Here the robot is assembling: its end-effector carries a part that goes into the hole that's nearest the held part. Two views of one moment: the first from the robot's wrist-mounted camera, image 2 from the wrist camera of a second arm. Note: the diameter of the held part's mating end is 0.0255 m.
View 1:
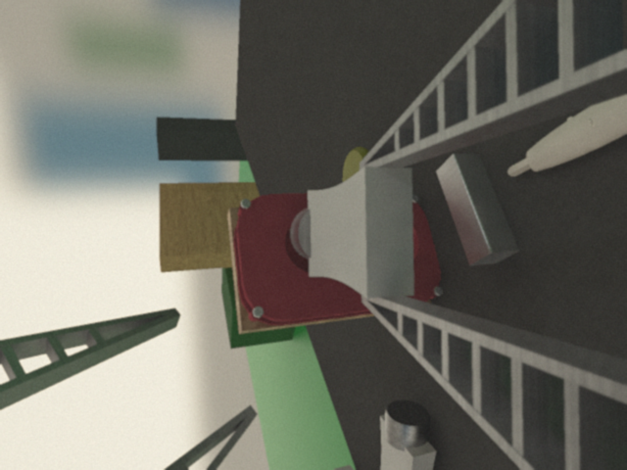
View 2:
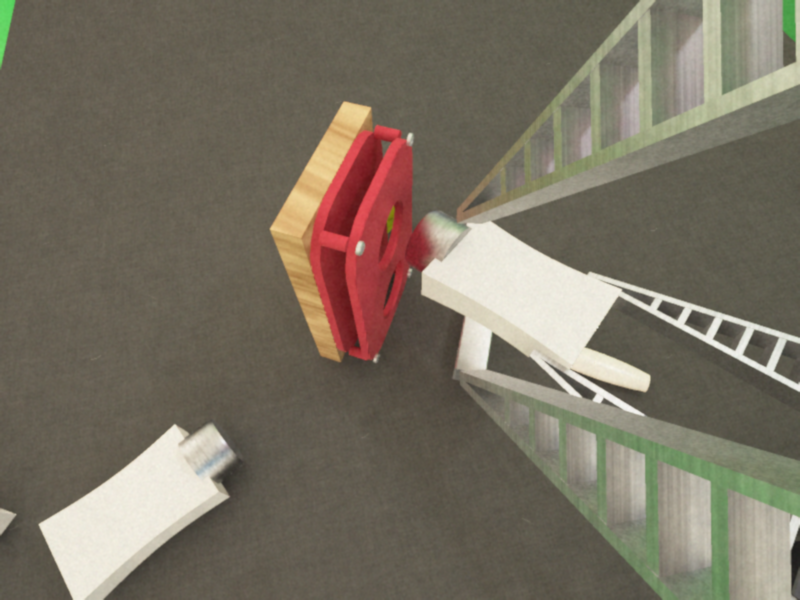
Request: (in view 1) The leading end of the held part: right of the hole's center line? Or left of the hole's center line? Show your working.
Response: Tip at (316, 233), hole at (315, 244)
Gap along the axis ≈ 13.5 mm
Pushed straight in, it lands at (308, 242)
Its miss has a component of 7.1 px left
Scale that way ≈ 1.93 px/mm
Offset = 7.1 / 1.93 = 3.7 mm
Answer: Left
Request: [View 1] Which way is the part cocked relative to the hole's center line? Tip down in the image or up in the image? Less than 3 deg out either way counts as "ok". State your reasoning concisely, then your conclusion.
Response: Tip at (316, 233)
50 mm back along its center line: (357, 232)
If it were straight, that would be at (357, 185)
The difference has a component of 43.5 px down in the image
At about 2.61 px/mm, that's 43.5 / 2.61 = 16.7 mm
Its back end leans asin(16.7 / 50) = 20° that way, so its tip points up in the image
Answer: Up
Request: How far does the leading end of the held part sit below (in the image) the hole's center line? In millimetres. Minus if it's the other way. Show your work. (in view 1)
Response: Tip at (316, 233), hole at (315, 244)
Gap along the axis ≈ 13.5 mm
Pushed straight in, it lands at (308, 242)
Its miss has a component of 1.0 px up in the image
Scale that way ≈ 1.89 px/mm
Offset = 1.0 / 1.89 = 0.5 mm
Answer: -0.5
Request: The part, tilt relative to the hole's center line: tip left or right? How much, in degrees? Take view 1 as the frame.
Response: 0 deg
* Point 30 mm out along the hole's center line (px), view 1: (335, 222)
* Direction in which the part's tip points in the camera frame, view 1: [-0.28, 0.00, 0.96]
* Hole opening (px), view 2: (391, 236)
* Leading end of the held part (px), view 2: (423, 237)
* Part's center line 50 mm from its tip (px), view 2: (530, 300)
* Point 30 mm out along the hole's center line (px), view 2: (460, 254)
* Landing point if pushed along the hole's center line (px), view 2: (392, 229)
